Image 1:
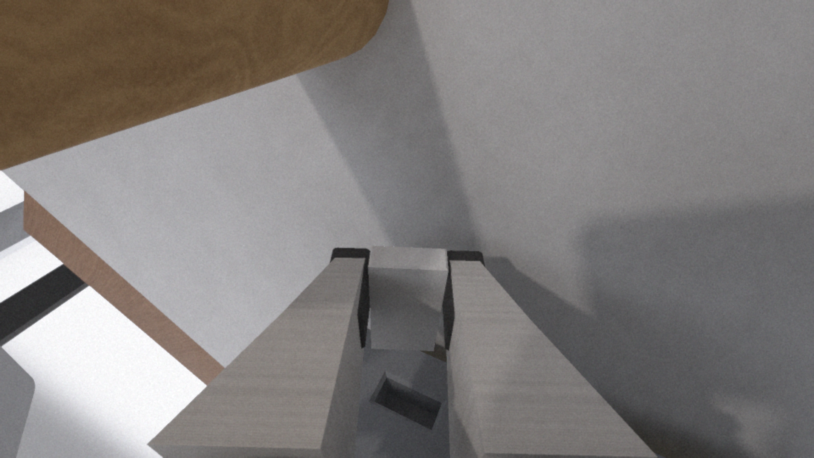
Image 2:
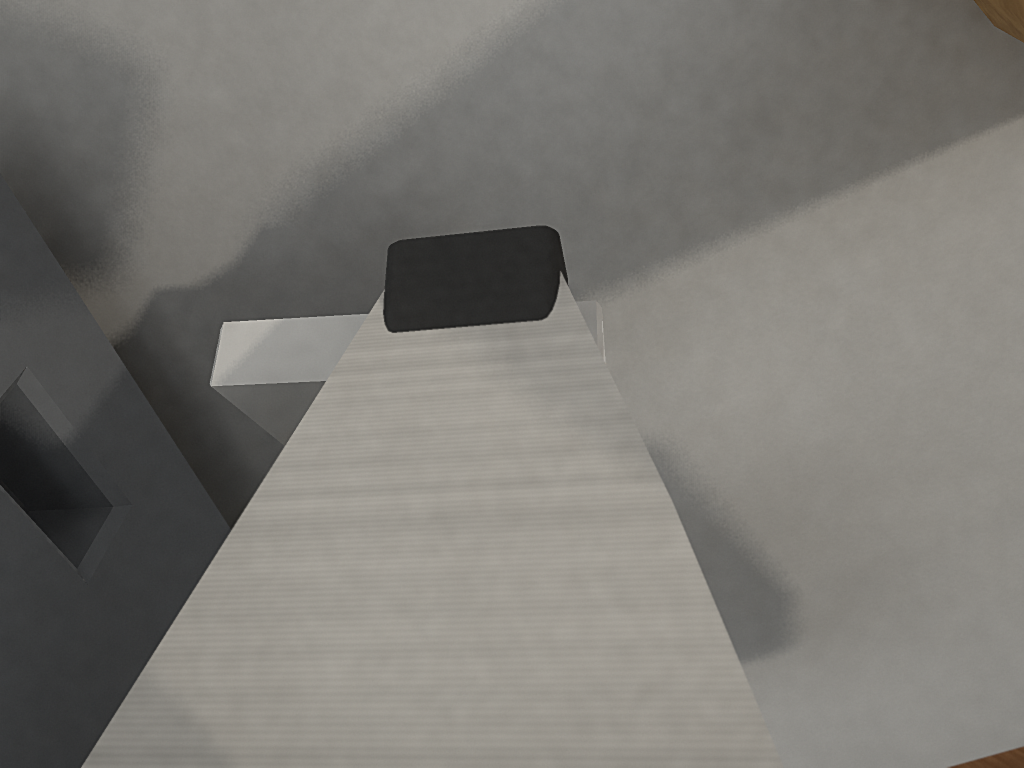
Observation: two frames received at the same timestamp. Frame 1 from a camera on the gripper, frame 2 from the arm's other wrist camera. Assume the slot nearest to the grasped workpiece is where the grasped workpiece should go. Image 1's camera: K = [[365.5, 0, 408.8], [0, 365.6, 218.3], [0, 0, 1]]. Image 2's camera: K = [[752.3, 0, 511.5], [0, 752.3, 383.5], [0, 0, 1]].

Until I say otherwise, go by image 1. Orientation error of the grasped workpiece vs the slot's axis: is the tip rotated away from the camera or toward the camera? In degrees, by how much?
away, 1 deg
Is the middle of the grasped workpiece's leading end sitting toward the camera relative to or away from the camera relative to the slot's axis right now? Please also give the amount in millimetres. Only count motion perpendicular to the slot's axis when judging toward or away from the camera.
away, 8 mm
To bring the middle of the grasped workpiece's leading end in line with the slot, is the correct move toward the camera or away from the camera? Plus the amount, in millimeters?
toward, 8 mm
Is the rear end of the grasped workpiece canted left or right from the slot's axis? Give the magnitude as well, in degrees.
right, 2 deg
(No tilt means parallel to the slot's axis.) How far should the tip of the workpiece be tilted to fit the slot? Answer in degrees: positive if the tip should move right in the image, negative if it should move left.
+2°
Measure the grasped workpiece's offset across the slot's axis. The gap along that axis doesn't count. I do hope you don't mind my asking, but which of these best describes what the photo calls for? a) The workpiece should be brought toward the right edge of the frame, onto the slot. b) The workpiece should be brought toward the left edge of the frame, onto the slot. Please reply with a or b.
a
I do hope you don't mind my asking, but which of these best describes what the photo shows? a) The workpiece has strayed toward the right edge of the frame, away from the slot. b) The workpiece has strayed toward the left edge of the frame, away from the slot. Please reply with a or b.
b
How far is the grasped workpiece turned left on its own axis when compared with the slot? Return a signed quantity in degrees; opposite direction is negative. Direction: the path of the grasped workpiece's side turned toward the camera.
-24
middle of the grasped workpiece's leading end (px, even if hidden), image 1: [402, 340]
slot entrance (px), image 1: [408, 400]
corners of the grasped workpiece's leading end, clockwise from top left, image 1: [375, 330], [431, 332], [431, 350], [373, 348]
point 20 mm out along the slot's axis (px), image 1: [409, 370]
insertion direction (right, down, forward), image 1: [-0.02, 0.76, 0.65]
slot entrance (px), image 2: [58, 479]
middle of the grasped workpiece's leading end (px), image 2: [255, 392]
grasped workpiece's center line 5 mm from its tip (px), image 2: [300, 390]
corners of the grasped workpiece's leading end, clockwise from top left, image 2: [220, 329], [292, 398], [285, 445], [209, 383]
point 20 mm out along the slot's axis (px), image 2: [228, 469]
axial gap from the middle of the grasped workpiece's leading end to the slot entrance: 23 mm
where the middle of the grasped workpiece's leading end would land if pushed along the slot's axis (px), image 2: [62, 406]
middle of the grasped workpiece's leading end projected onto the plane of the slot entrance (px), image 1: [402, 377]
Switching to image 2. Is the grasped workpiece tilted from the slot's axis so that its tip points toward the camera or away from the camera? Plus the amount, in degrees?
toward, 1 deg
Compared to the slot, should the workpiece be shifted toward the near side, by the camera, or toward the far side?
Toward the near side, 1 mm.
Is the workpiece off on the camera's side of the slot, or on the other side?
the other side
